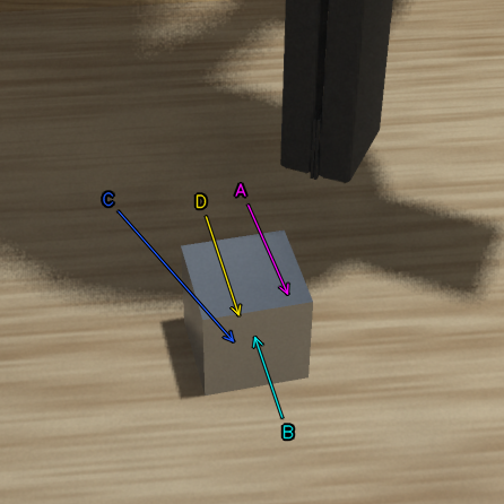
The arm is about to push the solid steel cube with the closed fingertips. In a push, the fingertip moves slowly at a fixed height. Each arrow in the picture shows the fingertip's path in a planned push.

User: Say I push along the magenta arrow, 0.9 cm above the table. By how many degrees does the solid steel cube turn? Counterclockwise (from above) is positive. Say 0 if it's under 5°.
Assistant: -42
